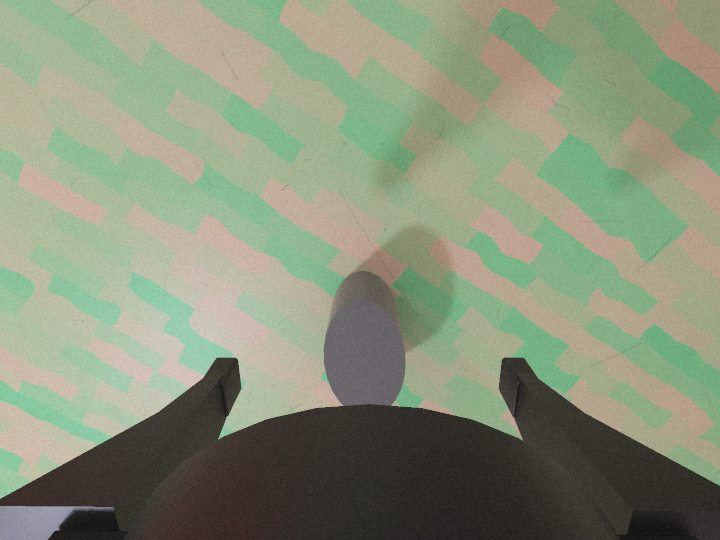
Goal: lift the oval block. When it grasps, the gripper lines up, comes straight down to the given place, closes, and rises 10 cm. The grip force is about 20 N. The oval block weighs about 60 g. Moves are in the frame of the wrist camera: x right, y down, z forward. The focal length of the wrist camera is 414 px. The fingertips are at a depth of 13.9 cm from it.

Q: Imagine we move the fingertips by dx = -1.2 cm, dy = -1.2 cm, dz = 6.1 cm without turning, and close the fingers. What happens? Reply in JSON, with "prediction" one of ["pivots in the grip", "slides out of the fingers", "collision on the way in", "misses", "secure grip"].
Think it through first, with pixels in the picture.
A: Open fingertips: (252, 316) and (432, 316)
Their height above the table: 2.1 cm
Way in: clear.
The fingers overlap it by 1.8 cm from their tips.
Width at the pads: 3.4 cm
Once gripped, the pads press on it about 10° from head-on.
Weight: about 60 g
Center of mass: (364, 340), 1.4 cm horizontally from the middle of where it's gripped
The pads can hold that.
Answer: {"prediction": "secure grip"}
